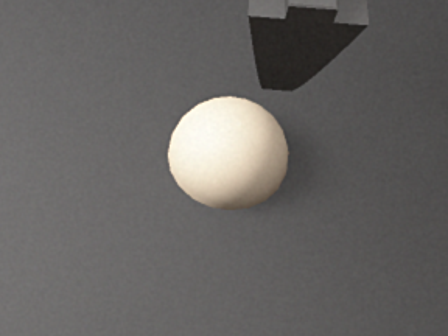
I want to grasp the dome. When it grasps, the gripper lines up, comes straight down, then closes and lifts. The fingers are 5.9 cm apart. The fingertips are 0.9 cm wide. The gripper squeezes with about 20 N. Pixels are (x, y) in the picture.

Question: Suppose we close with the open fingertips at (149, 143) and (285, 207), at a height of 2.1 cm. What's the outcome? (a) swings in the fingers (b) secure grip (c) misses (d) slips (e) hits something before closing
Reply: c
